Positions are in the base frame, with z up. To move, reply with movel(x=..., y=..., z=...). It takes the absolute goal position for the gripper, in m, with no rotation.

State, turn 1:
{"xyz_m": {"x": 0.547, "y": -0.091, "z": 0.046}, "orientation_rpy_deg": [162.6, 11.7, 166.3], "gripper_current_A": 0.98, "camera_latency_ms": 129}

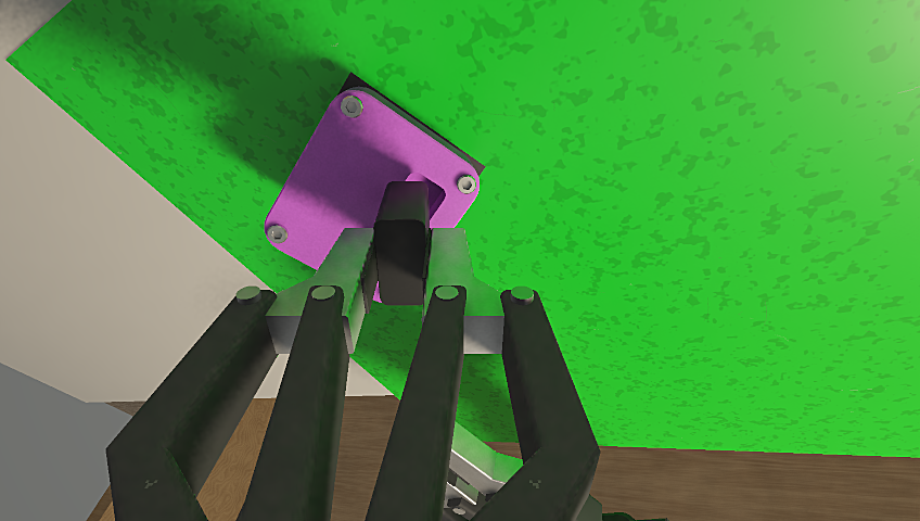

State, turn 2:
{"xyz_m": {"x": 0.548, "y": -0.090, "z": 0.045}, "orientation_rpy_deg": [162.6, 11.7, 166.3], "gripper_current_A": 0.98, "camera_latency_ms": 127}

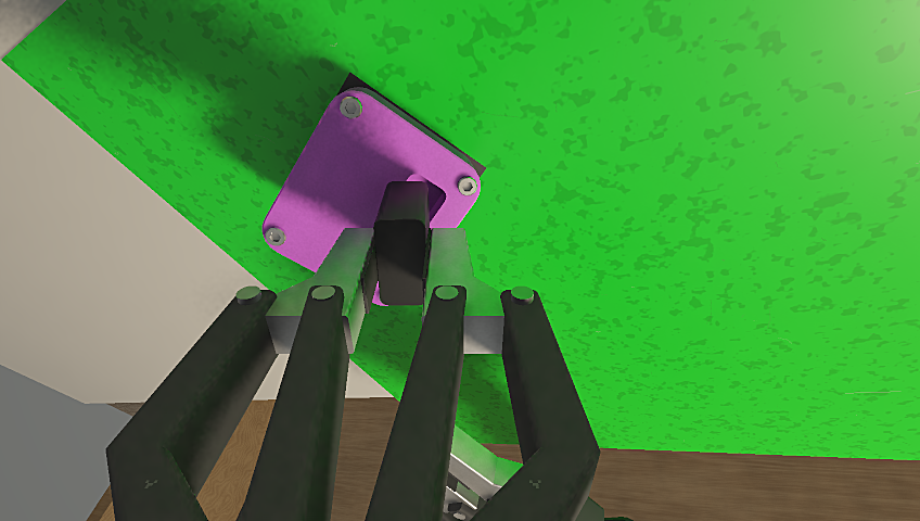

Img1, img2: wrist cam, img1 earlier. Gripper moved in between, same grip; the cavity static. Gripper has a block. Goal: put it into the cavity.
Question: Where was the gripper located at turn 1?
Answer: {"x": 0.547, "y": -0.091, "z": 0.046}
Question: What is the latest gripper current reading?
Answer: 0.98 A
